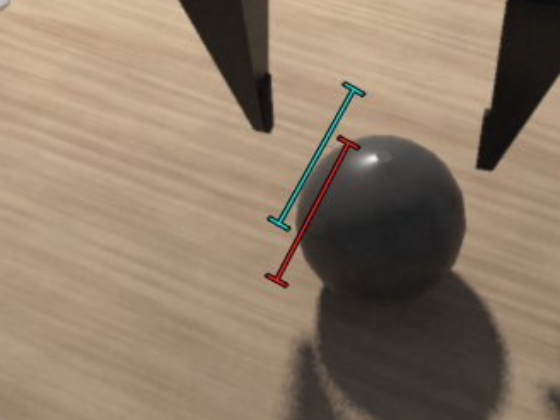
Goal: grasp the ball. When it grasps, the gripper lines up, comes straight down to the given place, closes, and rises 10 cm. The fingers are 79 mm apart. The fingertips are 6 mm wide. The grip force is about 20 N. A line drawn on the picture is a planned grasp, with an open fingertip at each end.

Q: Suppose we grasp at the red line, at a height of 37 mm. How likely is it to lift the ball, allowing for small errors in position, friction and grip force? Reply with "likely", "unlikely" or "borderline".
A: unlikely
